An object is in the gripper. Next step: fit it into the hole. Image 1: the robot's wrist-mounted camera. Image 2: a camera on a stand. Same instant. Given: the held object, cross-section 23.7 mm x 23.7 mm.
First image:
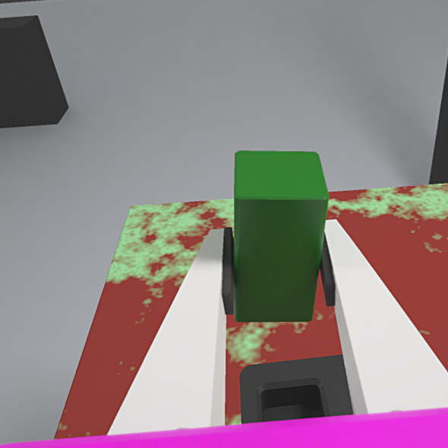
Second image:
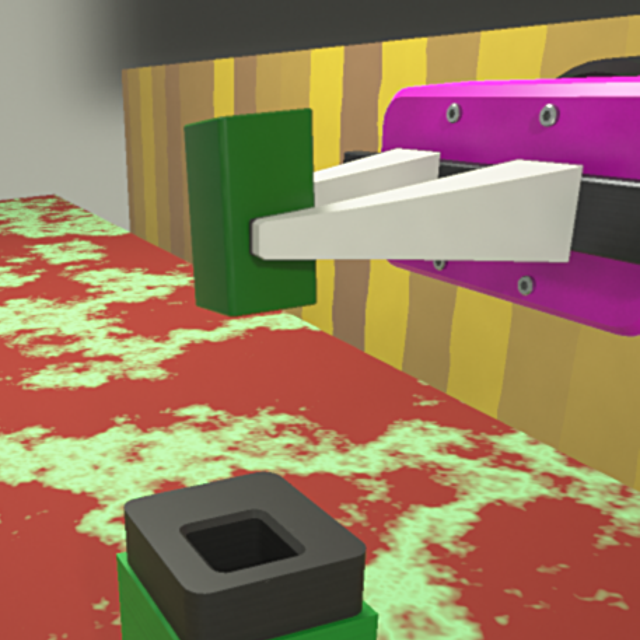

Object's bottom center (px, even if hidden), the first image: [272, 294]
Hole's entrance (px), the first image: [292, 411]
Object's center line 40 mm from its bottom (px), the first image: [278, 189]
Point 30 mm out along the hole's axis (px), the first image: [289, 366]
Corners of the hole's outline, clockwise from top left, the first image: [259, 387], [318, 381], [328, 437], [264, 444]
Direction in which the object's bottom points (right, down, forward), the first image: [-0.04, 0.80, 0.60]
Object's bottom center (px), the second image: [254, 305]
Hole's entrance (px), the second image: [240, 539]
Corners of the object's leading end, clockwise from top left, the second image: [195, 306], [274, 294], [317, 304], [231, 317]
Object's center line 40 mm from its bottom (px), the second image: [246, 140]
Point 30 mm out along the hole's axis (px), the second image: [240, 445]
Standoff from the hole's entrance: 70.4 mm
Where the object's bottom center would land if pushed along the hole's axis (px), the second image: [252, 544]
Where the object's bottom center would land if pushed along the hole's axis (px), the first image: [283, 416]
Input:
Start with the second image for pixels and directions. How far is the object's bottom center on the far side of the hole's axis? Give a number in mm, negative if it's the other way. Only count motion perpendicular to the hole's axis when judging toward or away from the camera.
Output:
-2.6
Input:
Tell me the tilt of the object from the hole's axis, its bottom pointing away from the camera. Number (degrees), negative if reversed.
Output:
-6
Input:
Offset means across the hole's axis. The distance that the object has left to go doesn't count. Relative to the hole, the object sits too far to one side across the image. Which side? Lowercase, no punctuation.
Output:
right
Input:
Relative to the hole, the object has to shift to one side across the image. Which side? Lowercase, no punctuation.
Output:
left
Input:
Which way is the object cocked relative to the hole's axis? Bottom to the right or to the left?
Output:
Right
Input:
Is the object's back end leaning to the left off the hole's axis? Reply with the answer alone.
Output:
Yes
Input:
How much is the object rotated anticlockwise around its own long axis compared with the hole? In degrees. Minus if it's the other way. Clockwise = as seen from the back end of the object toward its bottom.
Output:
-2
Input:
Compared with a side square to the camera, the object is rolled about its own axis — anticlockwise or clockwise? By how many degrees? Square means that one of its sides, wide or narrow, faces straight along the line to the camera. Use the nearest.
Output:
Anticlockwise, 25 degrees
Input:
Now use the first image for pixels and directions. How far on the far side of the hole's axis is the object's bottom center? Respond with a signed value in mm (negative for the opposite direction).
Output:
-2.0
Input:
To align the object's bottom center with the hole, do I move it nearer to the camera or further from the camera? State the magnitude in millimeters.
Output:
Further, 2.0 mm
